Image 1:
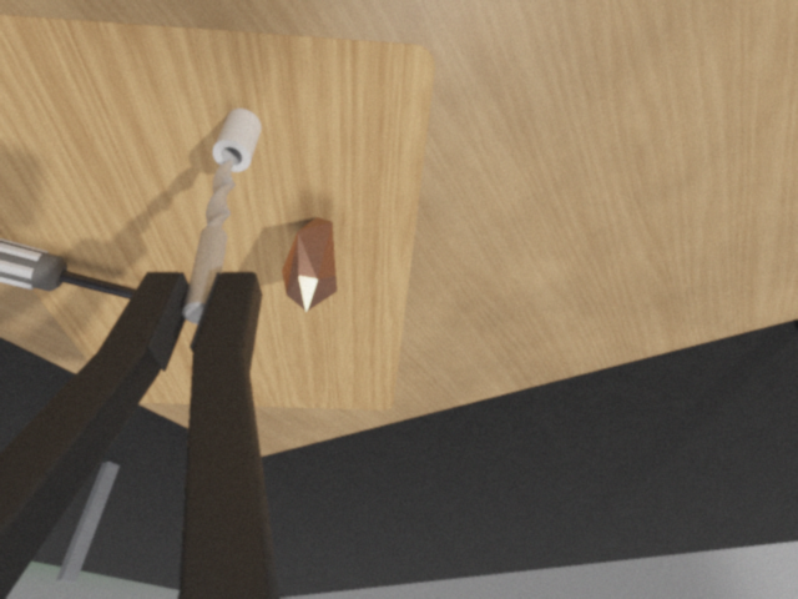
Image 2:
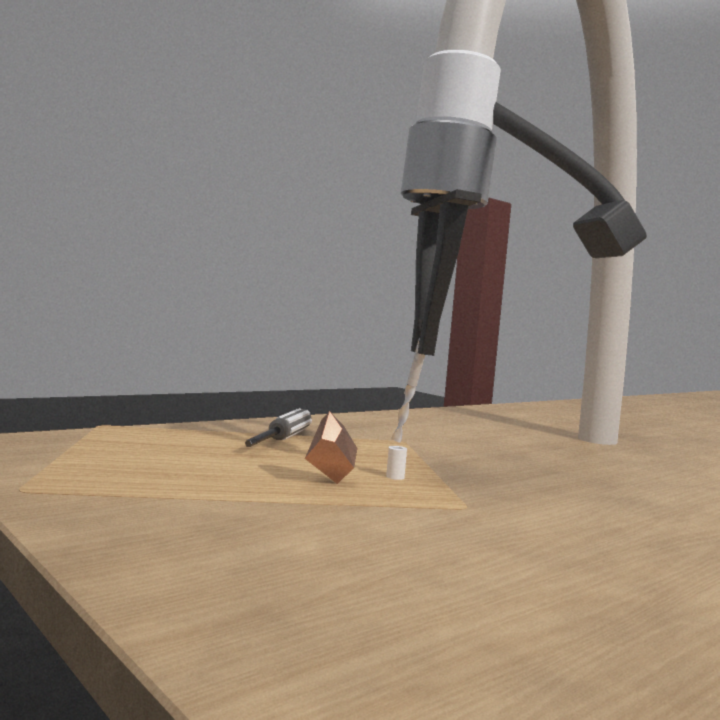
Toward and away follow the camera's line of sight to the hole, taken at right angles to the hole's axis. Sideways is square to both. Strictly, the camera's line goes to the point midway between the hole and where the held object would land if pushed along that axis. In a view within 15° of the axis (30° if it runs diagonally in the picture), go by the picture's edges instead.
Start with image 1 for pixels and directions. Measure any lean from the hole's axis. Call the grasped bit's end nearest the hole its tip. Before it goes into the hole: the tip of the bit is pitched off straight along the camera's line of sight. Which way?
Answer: Away from the lens
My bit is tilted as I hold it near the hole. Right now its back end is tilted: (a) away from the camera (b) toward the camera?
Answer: b
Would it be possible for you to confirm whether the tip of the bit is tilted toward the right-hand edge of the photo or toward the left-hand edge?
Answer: It is tilted toward the left-hand edge.
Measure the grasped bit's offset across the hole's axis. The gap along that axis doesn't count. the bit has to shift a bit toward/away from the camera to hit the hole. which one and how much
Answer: toward, 2.0 mm
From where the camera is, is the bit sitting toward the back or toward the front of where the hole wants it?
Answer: back
